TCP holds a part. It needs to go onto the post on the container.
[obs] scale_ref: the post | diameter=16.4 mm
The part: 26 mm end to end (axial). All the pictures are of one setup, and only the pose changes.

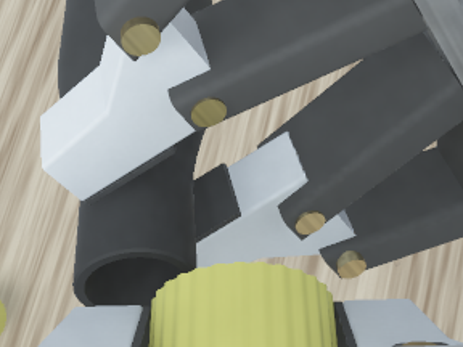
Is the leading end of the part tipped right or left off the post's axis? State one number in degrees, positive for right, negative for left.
5
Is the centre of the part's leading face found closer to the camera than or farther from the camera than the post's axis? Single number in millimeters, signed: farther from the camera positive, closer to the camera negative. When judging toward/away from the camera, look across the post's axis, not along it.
-1
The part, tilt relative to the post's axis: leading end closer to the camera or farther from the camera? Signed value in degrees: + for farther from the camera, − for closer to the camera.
-5
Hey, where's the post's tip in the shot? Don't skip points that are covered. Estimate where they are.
(135, 286)

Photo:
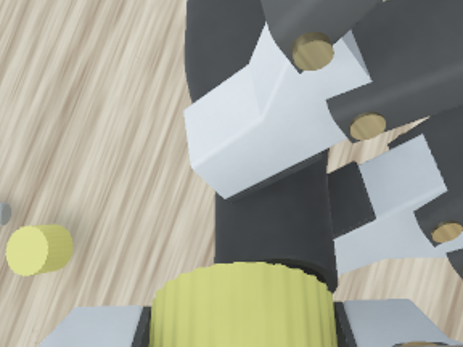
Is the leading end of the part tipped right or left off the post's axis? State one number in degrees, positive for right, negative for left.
0
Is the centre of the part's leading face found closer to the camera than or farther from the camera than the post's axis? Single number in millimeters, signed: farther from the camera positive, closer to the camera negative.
-1
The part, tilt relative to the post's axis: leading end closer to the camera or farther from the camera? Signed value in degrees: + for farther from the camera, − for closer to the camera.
0
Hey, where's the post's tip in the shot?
(276, 288)

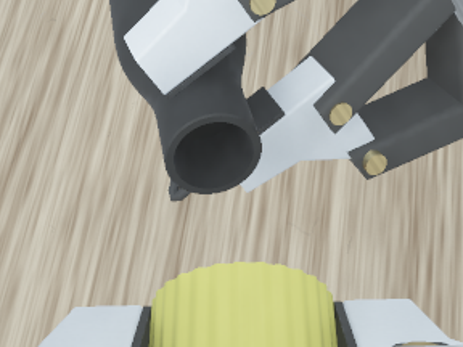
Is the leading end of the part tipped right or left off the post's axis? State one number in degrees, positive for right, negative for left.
14
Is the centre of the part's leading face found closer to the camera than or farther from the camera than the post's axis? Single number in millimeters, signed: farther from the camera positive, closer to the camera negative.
-1
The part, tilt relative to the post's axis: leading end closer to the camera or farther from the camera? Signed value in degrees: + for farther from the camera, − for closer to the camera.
-15
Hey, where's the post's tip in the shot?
(214, 156)

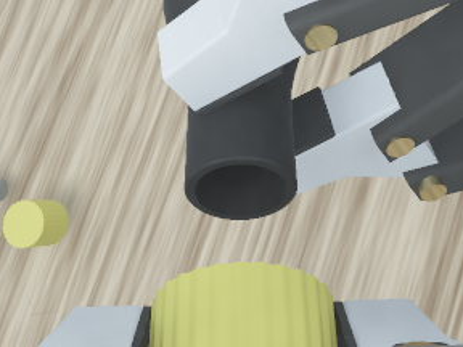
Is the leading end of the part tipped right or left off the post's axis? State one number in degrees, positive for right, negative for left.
0
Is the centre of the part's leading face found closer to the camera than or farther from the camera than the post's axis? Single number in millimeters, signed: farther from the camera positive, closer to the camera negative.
0
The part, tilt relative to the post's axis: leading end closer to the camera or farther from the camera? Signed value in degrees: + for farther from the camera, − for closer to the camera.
0
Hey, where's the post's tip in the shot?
(241, 191)

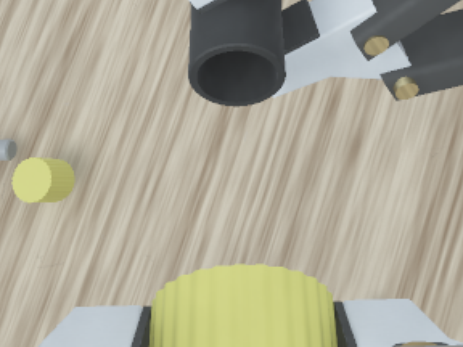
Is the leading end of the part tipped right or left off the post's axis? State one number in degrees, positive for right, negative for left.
0
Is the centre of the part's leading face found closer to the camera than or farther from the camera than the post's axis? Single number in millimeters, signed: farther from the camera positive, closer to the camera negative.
-2
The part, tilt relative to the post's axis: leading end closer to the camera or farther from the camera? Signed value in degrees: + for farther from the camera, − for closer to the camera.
-1
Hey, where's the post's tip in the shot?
(237, 77)

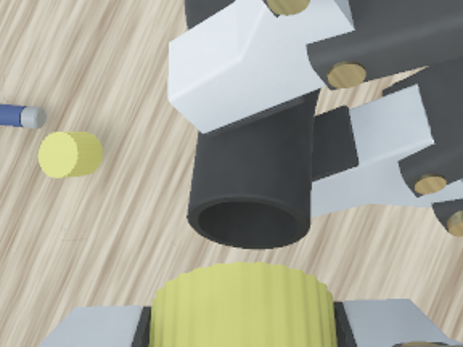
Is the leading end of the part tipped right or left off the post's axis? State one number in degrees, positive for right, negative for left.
-5
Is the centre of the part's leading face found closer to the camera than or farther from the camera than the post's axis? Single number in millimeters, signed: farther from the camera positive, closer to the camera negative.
4
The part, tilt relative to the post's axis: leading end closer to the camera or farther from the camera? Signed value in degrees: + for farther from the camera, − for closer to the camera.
6
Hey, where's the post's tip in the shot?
(248, 224)

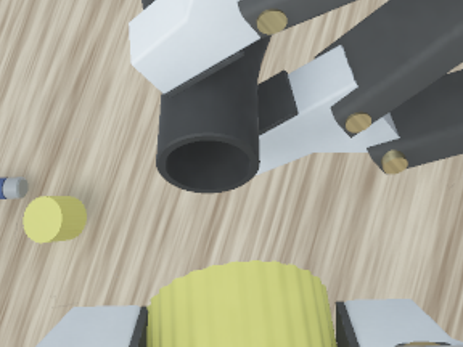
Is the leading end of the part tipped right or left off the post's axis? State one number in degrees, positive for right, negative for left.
-5
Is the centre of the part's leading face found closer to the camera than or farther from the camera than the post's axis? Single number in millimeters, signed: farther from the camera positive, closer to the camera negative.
-6
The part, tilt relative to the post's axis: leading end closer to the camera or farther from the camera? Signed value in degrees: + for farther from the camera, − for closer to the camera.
0
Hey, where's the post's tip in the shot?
(208, 165)

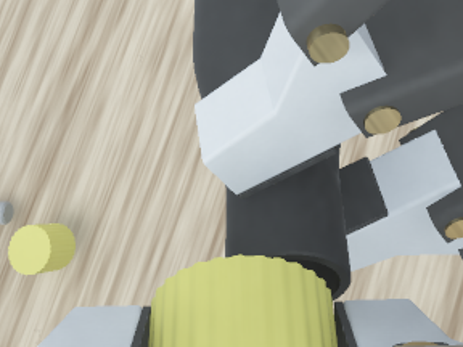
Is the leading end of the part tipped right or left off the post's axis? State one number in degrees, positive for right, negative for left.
-1
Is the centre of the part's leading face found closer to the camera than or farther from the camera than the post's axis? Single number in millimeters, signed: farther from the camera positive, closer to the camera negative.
1
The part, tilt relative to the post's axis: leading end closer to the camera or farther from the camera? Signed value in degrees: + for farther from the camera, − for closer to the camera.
4
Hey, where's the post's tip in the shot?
(288, 285)
